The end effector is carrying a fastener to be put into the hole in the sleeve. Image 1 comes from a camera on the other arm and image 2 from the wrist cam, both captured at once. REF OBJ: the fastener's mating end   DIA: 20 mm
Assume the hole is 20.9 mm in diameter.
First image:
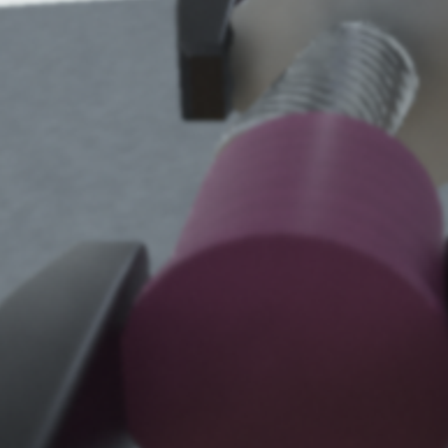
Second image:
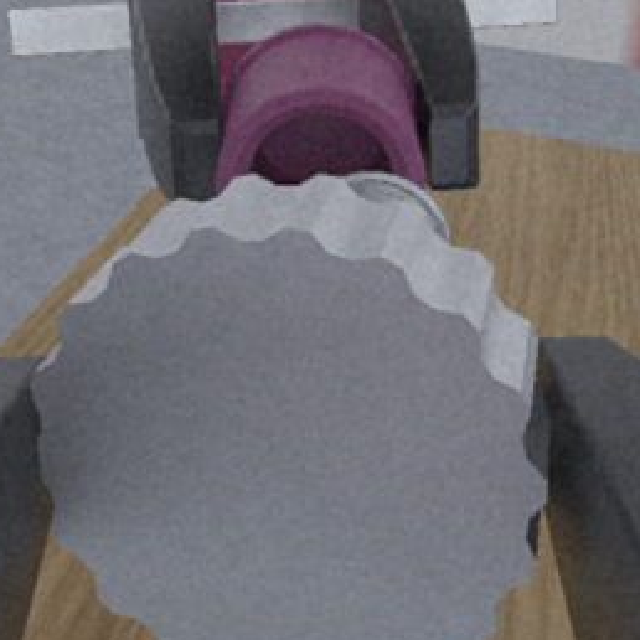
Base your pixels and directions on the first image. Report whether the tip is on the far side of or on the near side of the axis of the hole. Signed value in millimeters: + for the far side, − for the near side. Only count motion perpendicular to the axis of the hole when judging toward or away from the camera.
3.8

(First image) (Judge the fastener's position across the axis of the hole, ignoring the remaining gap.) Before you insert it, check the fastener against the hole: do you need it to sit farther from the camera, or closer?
Closer

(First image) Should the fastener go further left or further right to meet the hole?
right

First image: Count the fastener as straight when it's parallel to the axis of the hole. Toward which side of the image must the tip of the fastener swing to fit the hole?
Right

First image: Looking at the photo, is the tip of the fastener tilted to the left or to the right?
To the left.

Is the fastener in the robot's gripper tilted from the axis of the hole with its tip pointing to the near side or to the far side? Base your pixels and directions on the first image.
far side

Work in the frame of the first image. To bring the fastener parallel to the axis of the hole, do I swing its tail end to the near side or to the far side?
far side
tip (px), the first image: (274, 189)
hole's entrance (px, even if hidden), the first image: (319, 225)
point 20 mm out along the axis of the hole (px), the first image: (333, 154)
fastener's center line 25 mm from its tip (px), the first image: (331, 114)
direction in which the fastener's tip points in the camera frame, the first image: [-0.28, 0.30, -0.91]
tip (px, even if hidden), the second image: (377, 239)
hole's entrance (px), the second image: (320, 188)
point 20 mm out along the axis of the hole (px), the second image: (322, 246)
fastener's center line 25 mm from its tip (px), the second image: (338, 327)
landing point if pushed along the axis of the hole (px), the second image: (372, 200)
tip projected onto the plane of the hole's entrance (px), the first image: (260, 240)

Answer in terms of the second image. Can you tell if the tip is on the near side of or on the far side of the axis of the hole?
far side

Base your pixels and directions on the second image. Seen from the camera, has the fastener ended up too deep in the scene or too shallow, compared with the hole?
Too deep
